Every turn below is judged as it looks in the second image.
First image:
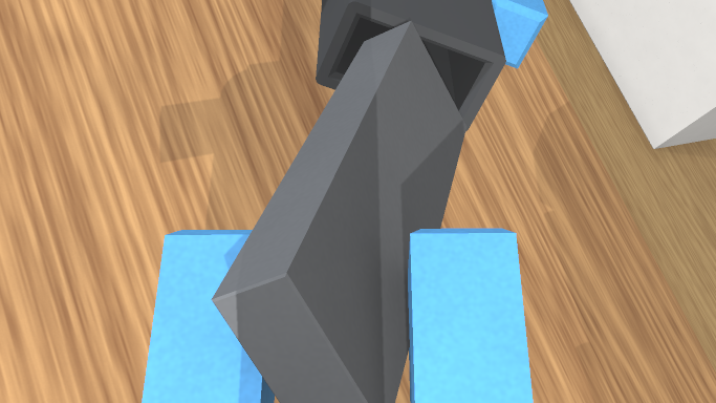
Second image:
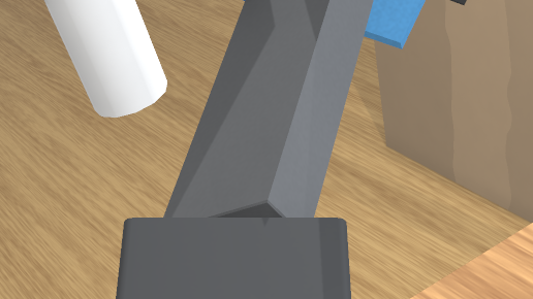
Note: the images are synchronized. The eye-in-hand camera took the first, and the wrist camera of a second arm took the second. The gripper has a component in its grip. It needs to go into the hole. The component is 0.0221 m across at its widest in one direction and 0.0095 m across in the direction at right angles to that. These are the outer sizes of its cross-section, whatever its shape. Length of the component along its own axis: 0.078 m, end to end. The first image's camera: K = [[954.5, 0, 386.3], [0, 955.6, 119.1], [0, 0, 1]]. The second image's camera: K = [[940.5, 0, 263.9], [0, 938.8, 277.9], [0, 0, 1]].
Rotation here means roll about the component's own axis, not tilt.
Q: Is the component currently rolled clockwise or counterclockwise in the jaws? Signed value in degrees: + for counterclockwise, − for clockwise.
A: -28
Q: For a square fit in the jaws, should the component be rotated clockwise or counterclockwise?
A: counterclockwise
